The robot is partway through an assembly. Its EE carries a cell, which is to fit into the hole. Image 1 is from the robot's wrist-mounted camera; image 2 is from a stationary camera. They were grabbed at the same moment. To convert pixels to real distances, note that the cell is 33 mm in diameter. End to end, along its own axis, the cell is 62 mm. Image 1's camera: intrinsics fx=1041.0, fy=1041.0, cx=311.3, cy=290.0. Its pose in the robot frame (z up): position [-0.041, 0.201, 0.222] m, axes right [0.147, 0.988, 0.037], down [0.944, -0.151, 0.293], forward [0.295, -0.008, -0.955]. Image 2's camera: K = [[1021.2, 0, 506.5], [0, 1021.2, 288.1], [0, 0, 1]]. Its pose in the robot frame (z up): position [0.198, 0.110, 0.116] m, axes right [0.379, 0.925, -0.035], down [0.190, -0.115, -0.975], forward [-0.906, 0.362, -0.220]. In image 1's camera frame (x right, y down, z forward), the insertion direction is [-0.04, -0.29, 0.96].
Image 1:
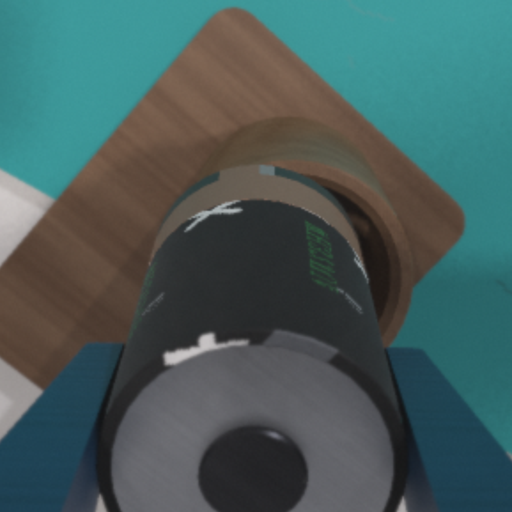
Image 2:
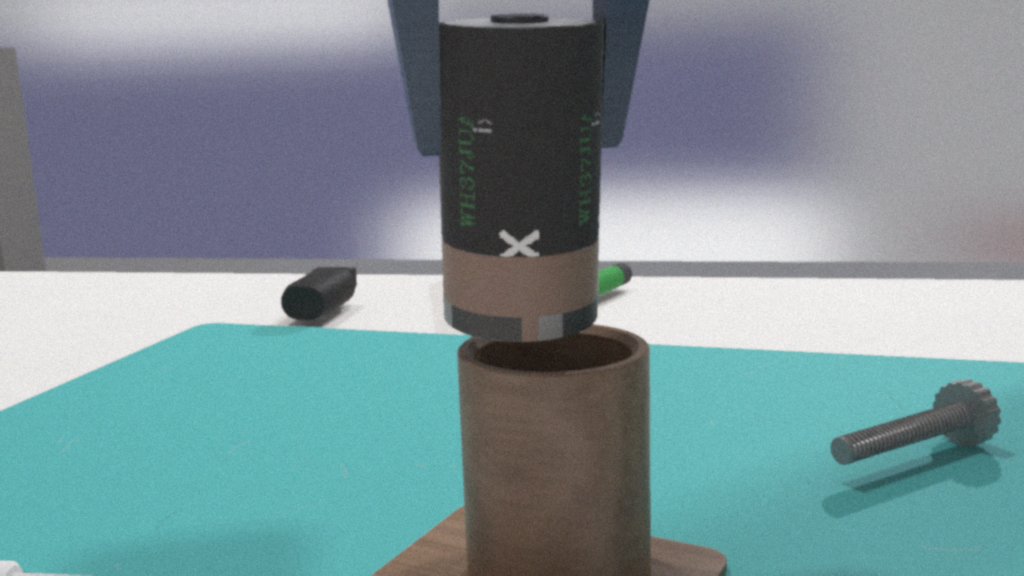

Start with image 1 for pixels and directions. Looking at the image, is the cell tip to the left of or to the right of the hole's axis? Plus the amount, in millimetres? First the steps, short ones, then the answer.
Tip at (257, 264), hole at (292, 281)
Gap along the axis ≈ 6.1 mm
Pushed straight in, it lands at (257, 254)
Its miss has a component of 33.8 px left
Scale that way ≈ 6.03 px/mm
Offset = 33.8 / 6.03 = 5.6 mm
Answer: 5.6 mm left
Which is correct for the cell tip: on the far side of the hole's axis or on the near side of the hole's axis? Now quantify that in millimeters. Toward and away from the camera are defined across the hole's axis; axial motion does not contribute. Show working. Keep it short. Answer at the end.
Image 1: tip at (257, 264), hole at (292, 281)
Image 2: tip at (520, 315), hole at (552, 346)
Let g be the gap along the axis, d the offset away from image 1's camera, and s the offset to the right in image 1
s ≈ -5.6 mm
In image 1 it looks -3.2 mm out along the axis: 0.29 g + 0.96 d + 0.05 s = -3.2
In image 2 it looks 6.7 mm out along the axis: 0.96 g - 0.26 d + 0.08 s = 6.7
Solving: g = 6.1 mm, d = -4.9 mm
Answer: 4.9 mm to the near side
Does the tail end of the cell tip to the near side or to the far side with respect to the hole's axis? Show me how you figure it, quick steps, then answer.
Tip at (257, 264)
50 mm back along its center line: (254, 420)
If it were straight, that would be at (251, 382)
The difference has a component of 38.6 px to the far side
At about 8.09 px/mm, that's 38.6 / 8.09 = 4.8 mm
Its tail end leans asin(4.8 / 50) = 6° that way, so its tip points to the near side
Answer: far side
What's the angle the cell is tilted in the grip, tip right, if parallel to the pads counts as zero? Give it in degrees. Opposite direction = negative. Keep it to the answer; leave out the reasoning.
0
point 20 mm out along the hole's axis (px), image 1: (294, 320)
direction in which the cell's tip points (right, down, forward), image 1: [-0.04, -0.38, 0.92]
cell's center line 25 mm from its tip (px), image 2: (520, 201)
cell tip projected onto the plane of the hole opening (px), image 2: (521, 342)
